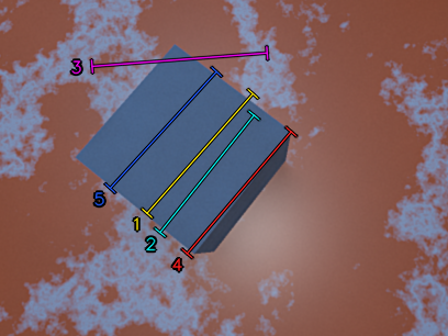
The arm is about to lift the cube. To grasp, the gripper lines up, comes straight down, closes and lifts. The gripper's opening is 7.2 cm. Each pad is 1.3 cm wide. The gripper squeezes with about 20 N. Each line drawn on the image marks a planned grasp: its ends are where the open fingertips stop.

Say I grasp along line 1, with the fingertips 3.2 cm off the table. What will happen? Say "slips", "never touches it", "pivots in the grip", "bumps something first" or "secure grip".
secure grip
